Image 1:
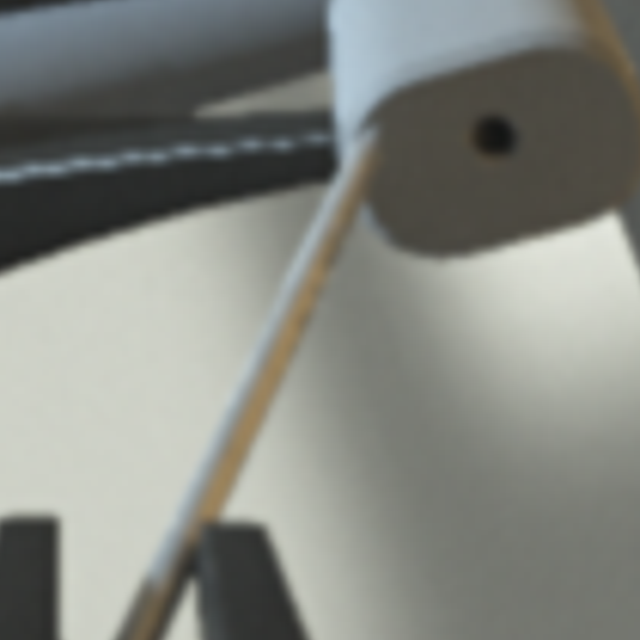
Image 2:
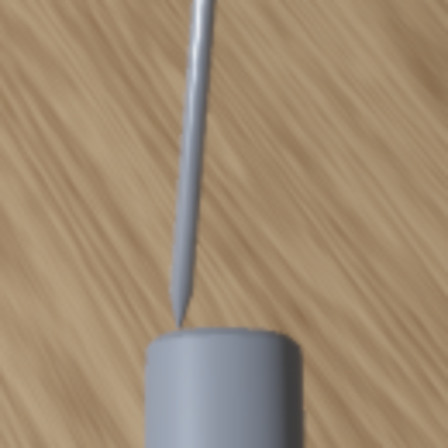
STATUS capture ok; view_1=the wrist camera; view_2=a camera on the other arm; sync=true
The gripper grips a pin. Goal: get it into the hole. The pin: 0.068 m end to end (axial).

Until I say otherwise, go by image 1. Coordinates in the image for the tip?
(380, 124)
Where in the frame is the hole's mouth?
(493, 139)
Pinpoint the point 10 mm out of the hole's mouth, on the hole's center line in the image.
(509, 201)
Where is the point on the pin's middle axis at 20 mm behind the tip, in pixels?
(300, 296)
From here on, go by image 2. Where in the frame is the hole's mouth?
(212, 349)
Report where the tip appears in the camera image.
(178, 329)
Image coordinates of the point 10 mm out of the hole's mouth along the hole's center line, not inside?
(212, 253)
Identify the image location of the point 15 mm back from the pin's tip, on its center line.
(191, 168)
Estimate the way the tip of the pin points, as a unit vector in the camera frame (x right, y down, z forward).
[-0.08, 1.00, 0.02]
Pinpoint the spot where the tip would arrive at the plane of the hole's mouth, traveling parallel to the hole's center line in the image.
(178, 334)
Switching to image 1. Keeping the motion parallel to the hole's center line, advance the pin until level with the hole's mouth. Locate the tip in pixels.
(380, 122)
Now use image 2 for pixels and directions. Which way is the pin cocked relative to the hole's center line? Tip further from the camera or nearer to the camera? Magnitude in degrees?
18° further
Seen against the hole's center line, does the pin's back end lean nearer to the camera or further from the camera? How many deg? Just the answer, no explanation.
18° nearer
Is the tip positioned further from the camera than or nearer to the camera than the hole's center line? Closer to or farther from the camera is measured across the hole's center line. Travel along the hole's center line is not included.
nearer
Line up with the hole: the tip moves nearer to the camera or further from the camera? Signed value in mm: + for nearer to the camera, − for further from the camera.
-7
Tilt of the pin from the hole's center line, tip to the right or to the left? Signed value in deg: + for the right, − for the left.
-5
